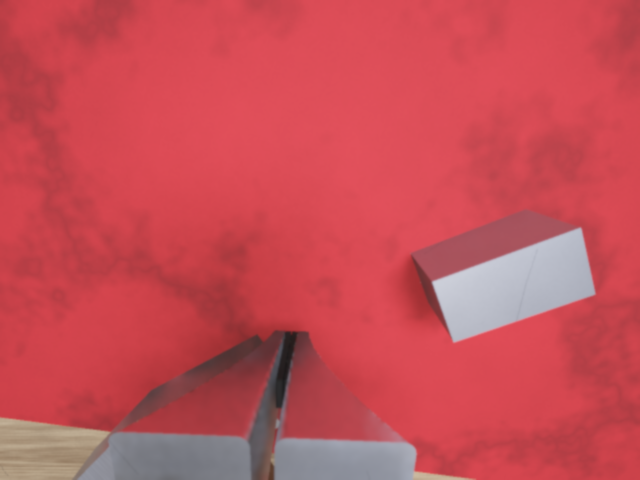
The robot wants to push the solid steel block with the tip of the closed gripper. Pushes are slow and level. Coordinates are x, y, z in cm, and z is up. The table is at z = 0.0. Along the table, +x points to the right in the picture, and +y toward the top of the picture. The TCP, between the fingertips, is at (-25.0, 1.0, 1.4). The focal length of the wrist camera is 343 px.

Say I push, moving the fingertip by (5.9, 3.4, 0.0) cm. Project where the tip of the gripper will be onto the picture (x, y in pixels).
(456, 258)

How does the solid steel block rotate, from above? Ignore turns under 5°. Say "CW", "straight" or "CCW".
CW

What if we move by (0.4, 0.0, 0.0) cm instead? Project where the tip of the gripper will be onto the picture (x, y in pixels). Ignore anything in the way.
(303, 342)
